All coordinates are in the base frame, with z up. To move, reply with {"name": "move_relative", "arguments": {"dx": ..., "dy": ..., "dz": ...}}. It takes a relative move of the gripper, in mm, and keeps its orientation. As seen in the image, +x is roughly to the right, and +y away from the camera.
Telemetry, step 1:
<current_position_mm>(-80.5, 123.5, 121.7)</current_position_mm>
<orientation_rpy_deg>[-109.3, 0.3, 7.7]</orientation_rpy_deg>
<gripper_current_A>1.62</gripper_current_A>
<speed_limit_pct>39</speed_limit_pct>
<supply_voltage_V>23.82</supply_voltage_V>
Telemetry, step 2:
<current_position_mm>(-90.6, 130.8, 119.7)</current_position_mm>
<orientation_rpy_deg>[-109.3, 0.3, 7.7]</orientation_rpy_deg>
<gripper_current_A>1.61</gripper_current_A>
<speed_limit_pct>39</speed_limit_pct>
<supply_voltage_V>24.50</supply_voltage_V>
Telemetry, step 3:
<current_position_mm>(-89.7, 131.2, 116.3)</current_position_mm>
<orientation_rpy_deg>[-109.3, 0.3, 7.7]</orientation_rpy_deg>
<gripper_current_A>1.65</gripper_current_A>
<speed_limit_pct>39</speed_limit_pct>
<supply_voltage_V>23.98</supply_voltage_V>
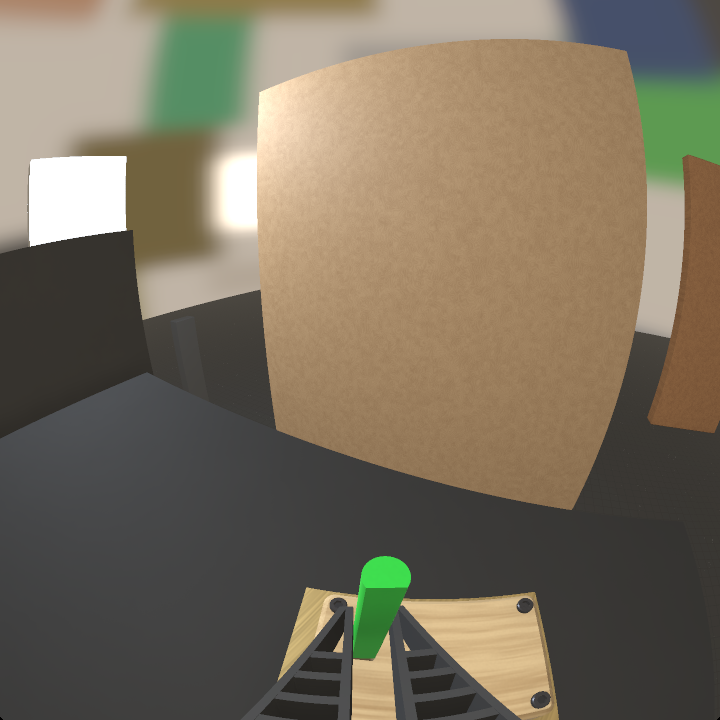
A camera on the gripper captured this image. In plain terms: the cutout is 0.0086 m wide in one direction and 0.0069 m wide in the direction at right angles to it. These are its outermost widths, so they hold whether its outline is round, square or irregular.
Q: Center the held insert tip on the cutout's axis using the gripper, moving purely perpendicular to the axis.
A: {"name": "move_relative", "arguments": {"dx": -0.4, "dy": 0.8, "dz": 0.0}}

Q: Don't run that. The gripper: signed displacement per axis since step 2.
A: (0.9, 0.4, -3.4)
